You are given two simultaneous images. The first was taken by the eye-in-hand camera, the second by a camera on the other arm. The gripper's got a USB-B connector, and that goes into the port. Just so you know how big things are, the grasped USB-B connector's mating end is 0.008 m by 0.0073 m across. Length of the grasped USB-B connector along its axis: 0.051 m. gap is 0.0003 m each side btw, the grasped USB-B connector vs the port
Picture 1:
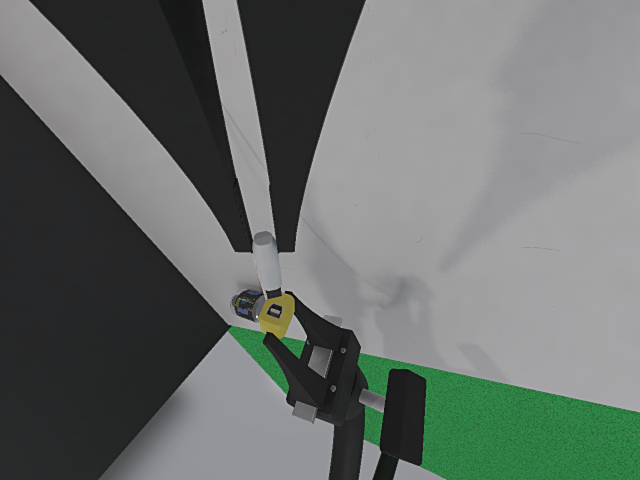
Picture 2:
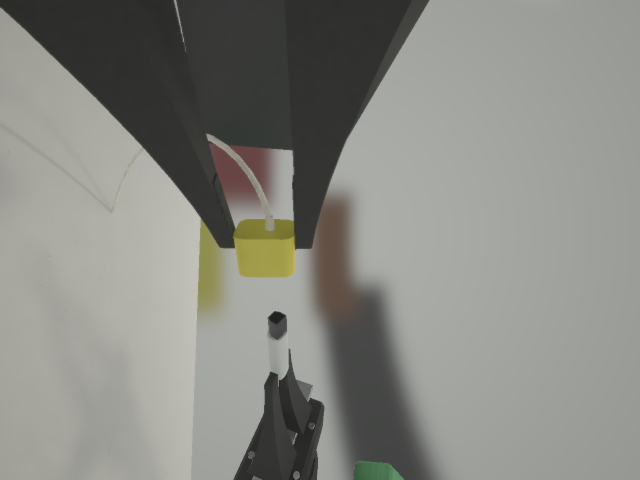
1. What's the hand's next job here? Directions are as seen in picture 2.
Roll the USB-B connector 35° clockwise, as seen from its back end. Move the USB-B connector 0.6 mm to the left and 1.3 mm further from the camera. Then guide it straight in.
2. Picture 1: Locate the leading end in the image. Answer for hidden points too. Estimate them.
(273, 292)
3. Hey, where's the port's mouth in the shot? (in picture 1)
(275, 310)
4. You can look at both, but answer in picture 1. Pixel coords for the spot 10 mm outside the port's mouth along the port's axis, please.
(274, 304)
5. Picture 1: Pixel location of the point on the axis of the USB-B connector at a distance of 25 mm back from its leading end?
(269, 269)
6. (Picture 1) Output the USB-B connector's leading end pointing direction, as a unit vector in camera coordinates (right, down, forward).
[-0.03, 0.61, 0.79]
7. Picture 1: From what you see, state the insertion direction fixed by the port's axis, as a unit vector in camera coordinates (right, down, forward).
[-0.07, 0.60, 0.79]
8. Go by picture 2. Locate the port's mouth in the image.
(272, 267)
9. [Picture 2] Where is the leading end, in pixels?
(276, 316)
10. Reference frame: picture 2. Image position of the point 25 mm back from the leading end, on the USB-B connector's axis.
(278, 347)
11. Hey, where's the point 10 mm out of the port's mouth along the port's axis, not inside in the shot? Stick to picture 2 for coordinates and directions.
(273, 284)
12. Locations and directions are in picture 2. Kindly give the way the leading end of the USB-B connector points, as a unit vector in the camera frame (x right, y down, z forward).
[0.03, -0.85, -0.52]
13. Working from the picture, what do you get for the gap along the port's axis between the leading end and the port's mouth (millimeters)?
30.9 mm
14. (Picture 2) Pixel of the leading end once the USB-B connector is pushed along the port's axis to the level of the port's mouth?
(273, 269)
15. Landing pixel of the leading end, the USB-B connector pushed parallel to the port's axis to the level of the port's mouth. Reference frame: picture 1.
(276, 312)
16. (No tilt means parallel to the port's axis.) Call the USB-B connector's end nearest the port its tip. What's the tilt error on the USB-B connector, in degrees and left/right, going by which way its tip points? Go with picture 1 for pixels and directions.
2° right
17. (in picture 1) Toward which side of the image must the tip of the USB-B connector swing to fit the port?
Left
